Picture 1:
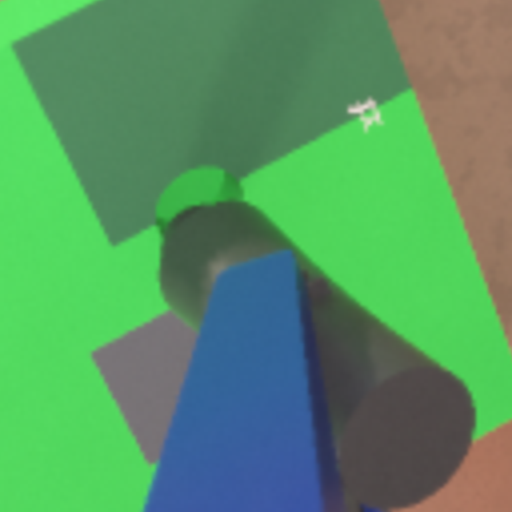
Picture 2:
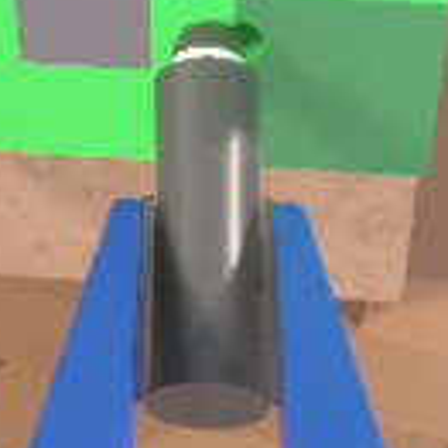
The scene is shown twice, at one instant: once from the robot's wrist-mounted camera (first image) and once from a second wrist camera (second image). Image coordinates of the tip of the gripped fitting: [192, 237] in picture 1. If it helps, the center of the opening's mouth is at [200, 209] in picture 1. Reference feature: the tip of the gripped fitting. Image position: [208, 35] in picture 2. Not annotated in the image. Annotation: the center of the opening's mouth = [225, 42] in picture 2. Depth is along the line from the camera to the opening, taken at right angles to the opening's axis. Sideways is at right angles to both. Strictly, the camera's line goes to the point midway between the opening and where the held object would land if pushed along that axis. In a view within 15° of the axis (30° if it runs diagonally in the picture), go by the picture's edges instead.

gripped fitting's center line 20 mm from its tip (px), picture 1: [305, 342]
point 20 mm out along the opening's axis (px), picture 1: [285, 340]
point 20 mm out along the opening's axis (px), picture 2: [216, 222]
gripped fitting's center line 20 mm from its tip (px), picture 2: [207, 233]
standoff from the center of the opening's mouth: 0.1 cm
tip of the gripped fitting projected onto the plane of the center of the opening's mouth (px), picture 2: [208, 31]
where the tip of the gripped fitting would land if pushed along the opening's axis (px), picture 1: [190, 234]
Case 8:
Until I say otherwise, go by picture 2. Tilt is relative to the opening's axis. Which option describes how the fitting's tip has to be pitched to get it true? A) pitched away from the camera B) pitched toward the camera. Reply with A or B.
A
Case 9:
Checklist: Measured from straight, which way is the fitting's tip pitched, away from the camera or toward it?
The tip is pitched 8° toward the camera.
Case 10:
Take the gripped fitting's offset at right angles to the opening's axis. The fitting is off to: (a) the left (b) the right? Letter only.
a
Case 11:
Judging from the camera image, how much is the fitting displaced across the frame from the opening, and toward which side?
2 mm toward the left
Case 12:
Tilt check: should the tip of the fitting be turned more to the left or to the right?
right
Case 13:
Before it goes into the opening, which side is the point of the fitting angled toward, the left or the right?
It's angled toward the left.
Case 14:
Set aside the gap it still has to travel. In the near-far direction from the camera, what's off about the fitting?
It's too near the camera.
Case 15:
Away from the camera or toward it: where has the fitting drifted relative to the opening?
Toward it
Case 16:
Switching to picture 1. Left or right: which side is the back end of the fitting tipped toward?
Right
